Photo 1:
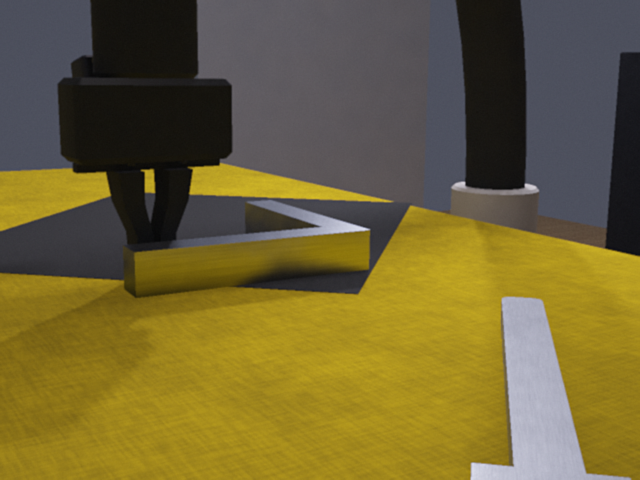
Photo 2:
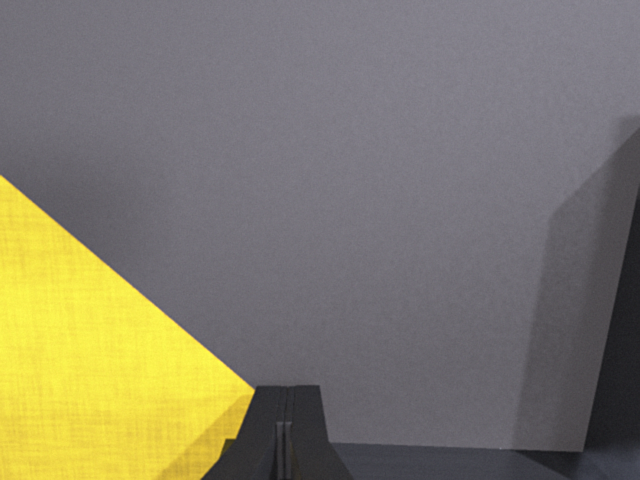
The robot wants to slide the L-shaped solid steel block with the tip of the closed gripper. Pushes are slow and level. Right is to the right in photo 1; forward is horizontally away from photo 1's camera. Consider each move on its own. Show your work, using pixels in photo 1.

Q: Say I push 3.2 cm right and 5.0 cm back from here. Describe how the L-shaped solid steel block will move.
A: Center of mass: (272, 244)
Path: (152, 271) to (190, 291)
Looking along the push, its line passes 9.0 cm right of the center of mass.
Pushing on the right turns it counterclockwise.
Answer: It slides, and turns counterclockwise by about 25° (seen from above).

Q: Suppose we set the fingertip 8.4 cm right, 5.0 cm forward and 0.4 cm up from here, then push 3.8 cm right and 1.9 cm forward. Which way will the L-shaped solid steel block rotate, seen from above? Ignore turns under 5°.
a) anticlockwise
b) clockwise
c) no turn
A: Center of mass: (272, 244)
Path: (283, 251) to (336, 246)
Looking along the push, its line passes 0.3 cm right of the center of mass.
That leaves almost no lever to turn it.
Answer: c
